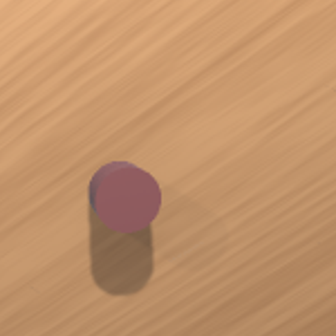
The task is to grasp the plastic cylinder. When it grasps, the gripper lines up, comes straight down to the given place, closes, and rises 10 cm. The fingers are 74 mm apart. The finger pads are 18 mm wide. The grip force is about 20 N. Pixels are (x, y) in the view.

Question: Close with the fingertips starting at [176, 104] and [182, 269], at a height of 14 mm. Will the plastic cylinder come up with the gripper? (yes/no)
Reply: no
